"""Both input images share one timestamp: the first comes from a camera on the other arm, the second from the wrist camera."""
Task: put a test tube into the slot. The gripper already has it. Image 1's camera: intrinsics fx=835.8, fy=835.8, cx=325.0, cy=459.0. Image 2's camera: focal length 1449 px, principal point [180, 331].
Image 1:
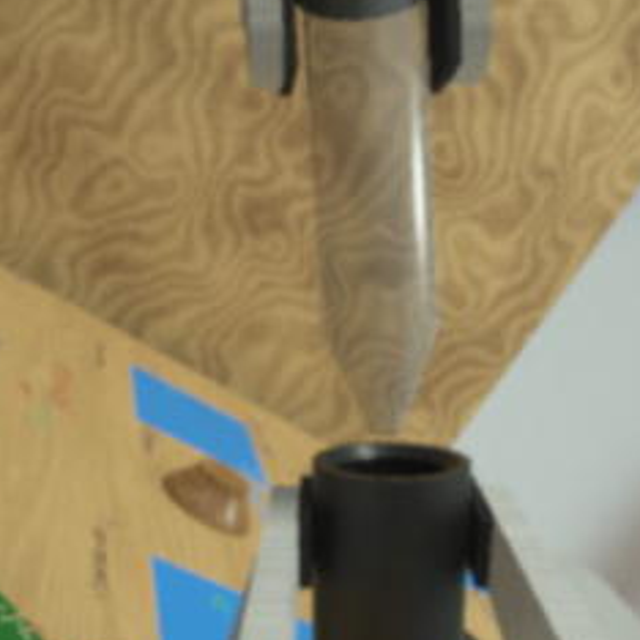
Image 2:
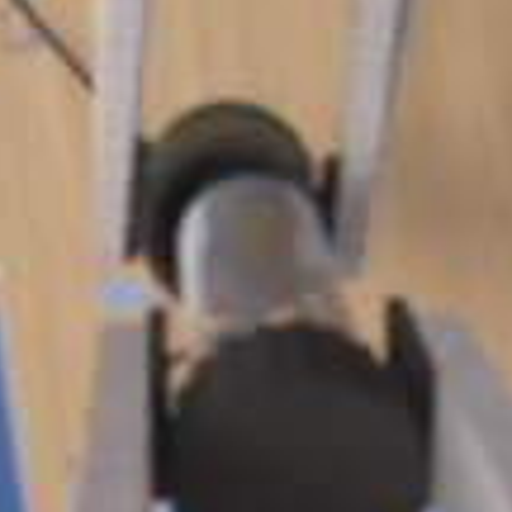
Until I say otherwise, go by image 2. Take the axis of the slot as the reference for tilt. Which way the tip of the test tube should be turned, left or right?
It should be turned to the right.
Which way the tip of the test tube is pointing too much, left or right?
It points too much to the left.
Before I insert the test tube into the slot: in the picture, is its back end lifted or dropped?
Dropped
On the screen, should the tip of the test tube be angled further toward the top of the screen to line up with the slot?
No
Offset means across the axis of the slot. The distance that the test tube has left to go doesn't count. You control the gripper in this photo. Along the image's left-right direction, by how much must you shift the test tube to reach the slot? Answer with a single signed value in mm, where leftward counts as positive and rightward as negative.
+1.8 mm
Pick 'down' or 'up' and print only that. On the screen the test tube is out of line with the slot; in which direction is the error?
up
